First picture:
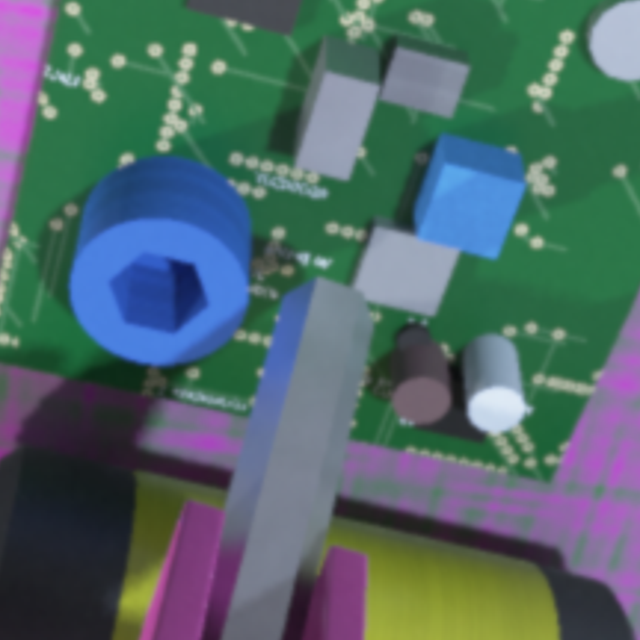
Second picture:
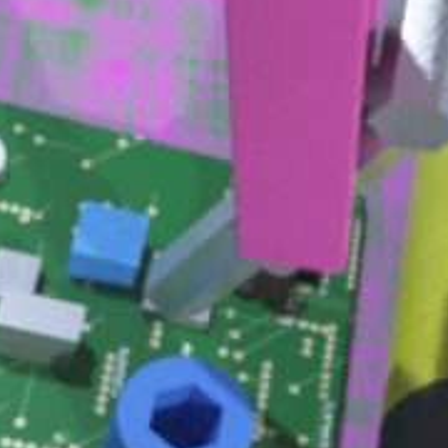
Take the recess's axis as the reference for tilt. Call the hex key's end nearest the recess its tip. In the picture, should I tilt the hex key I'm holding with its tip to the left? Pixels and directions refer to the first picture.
Yes
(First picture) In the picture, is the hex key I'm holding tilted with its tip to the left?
No
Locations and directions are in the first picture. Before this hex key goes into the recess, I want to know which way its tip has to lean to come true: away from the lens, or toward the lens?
Away from the lens
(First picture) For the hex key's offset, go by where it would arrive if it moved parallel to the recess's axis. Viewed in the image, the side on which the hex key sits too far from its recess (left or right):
Right
